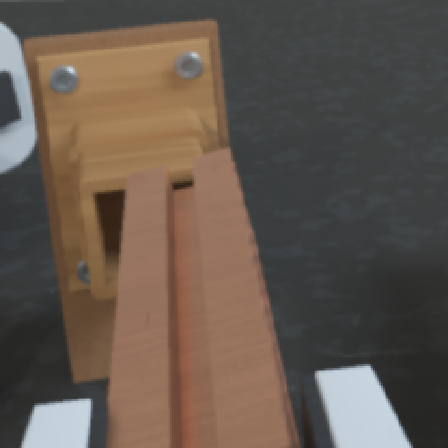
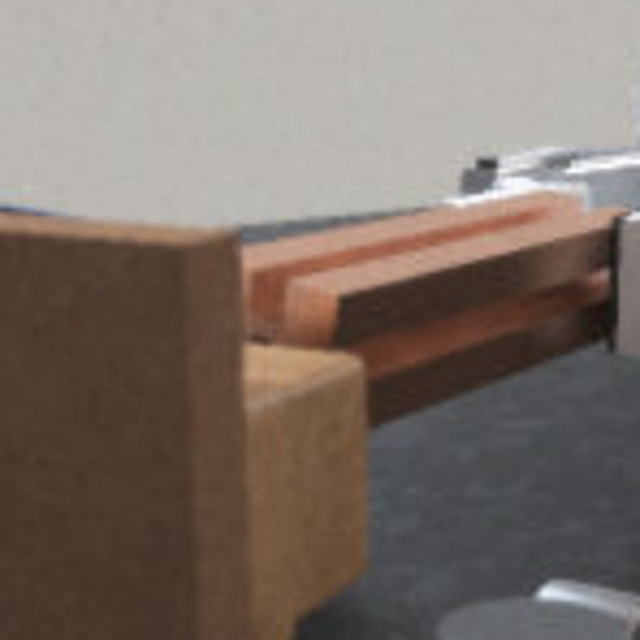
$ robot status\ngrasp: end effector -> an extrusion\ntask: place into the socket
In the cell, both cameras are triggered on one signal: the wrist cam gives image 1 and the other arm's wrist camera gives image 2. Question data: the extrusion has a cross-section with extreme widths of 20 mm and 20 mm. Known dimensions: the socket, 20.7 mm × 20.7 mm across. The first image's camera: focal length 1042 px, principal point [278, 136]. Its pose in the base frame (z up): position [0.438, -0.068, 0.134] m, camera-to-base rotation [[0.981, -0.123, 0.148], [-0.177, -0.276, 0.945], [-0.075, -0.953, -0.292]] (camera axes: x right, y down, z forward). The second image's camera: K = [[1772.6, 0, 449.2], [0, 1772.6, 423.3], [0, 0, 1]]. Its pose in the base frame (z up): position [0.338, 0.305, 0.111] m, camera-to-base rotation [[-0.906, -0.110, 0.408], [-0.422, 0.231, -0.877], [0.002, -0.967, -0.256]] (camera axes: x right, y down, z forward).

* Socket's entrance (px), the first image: [150, 233]
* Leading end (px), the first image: [192, 208]
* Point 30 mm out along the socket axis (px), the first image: [160, 295]
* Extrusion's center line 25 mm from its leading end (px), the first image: [196, 263]
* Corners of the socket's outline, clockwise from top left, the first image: [93, 193], [195, 179], [205, 273], [106, 287]
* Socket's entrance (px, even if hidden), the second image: [266, 456]
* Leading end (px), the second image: [259, 352]
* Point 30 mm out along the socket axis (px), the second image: [383, 400]
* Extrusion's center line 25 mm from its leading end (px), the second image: [366, 322]
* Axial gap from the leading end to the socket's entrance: 12.7 mm
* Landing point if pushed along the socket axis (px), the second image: [204, 373]
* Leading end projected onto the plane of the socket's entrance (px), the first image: [186, 187]
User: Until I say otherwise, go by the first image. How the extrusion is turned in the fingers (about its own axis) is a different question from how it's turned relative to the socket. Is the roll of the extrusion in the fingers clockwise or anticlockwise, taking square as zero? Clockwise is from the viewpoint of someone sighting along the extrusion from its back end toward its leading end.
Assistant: Anticlockwise
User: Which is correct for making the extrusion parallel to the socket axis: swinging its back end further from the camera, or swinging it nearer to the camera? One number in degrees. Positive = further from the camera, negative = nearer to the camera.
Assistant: -1
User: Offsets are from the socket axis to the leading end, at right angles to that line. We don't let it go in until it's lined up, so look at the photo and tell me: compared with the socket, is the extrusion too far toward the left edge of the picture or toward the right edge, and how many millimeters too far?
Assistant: Toward the right edge, 9.2 mm
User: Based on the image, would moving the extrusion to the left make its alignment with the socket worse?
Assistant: No
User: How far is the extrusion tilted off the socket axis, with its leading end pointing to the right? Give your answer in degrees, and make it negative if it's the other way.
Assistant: 4
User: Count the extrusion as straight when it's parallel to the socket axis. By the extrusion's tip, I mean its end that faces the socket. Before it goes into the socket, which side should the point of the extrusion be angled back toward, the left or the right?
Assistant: It should be angled back toward the left.
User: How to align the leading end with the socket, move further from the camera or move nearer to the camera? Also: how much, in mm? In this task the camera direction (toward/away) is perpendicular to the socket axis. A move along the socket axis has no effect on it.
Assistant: 8.2 mm further
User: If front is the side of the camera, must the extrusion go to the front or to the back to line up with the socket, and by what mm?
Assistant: To the back, 8.2 mm.
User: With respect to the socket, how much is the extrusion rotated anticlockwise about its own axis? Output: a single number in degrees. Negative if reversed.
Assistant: 9
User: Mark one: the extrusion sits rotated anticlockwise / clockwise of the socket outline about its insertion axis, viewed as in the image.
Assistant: anticlockwise
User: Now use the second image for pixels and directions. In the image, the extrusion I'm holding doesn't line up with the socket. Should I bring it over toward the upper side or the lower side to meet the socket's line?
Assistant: lower
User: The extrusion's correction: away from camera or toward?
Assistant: Toward the camera.
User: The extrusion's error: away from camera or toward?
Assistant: Away from the camera.
